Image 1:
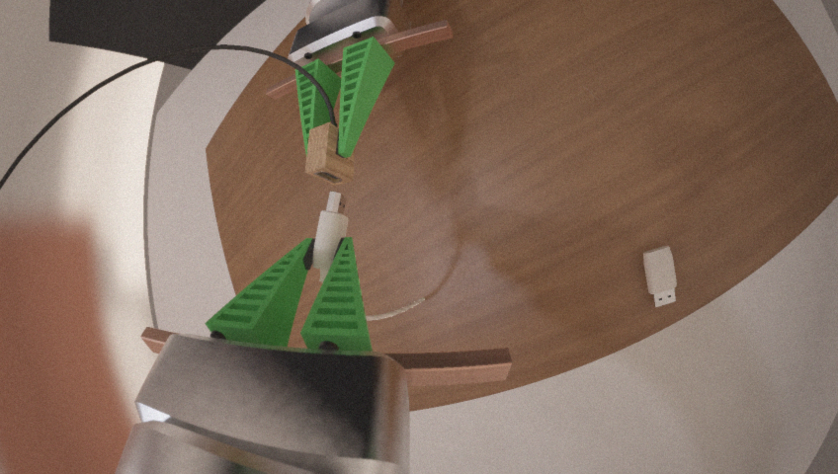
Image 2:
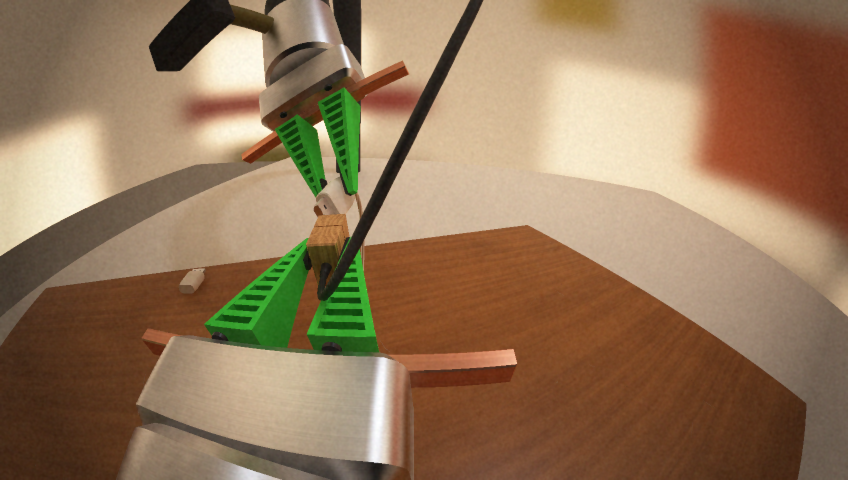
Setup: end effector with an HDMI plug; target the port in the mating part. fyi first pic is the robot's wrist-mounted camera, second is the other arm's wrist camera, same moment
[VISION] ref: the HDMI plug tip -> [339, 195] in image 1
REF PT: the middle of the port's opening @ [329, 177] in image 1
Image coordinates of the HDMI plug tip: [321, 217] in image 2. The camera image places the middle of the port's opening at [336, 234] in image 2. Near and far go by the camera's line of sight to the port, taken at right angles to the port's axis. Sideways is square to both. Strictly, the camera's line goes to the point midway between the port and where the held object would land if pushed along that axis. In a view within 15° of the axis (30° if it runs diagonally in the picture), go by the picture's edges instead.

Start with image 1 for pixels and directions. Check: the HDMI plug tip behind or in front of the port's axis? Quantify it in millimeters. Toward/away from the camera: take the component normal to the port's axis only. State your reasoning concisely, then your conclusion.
Image 1: tip at [339, 195], port at [329, 177]
Image 2: tip at [321, 217], port at [336, 234]
Let g be the gap along the axis, d the offset away from image 1's camera, and s the offset to the right in image 1
s ≈ 5.0 mm
In image 1 it looks 7.8 mm out along the axis: 0.94 g + 0.35 d - 0.01 s = 7.8
In image 2 it looks -9.8 mm across the axis (right is positive): 0.9 d - 0.43 s = -9.8
Solving: g = 11.5 mm, d = -8.5 mm
Answer: 8.5 mm in front
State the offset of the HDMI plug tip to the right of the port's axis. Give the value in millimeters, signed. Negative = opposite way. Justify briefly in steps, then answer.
Tip at [339, 195], port at [329, 177]
Gap along the axis ≈ 11.6 mm
Pushed straight in, it lands at [340, 171]
Its miss has a component of 10.5 px to the right
Scale that way ≈ 2.09 px/mm
Offset = 10.5 / 2.09 = 5.0 mm
Answer: 5.0
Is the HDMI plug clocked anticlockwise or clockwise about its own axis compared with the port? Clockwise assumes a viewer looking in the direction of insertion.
clockwise
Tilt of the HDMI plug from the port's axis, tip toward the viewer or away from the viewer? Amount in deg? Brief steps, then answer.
If it were straight, the HDMI plug would be seen about 73° from end-on
It's seen about 80° from end-on
Its tail end leans 80 - 73 = 7° away from the viewer, so its tip points toward the viewer
Answer: 7° toward
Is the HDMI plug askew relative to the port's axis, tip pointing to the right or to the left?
right
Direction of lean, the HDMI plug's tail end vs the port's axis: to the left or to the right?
left
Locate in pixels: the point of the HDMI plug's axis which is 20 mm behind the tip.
[330, 238]
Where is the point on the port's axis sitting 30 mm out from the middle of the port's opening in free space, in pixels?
[326, 238]
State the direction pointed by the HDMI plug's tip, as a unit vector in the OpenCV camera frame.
[0.16, -0.98, 0.09]
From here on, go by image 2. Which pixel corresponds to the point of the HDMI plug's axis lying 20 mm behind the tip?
[336, 199]
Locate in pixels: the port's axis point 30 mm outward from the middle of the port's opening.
[346, 205]
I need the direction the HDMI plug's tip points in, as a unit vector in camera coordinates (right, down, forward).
[-0.14, 0.56, -0.82]
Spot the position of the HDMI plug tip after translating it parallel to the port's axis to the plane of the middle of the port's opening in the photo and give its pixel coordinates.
[316, 229]
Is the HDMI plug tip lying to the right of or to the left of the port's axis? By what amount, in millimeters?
9.8 mm left
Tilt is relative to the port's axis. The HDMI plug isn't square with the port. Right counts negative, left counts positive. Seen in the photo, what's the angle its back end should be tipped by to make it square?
10°
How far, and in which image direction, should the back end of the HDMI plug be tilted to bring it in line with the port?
10° to the left
